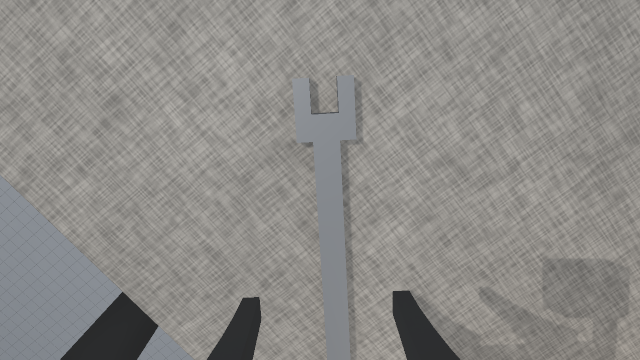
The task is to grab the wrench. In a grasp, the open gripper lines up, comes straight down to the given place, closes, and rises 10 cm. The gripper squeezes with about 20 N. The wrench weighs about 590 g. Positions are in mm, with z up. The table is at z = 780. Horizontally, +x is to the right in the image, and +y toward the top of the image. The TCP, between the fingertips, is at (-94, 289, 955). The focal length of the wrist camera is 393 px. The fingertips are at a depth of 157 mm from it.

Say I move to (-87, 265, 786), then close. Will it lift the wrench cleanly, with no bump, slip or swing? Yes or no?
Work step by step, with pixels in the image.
Open fingertips: (298, 219) and (362, 217)
Their height above the table: 6 mm
Way in: clear.
The fingers overlap it by 6 mm from their tips.
Width at the pads: 20 mm
Once gripped, the pads press on it head-on.
Weight: about 590 g
Center of mass: (330, 218), 0 mm horizontally from the middle of where it's gripped
The pads can hold that.
Answer: Yes

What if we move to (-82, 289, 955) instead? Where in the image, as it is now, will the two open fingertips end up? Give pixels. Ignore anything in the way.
(290, 307) and (422, 301)

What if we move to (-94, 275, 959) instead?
(260, 342) and (392, 336)
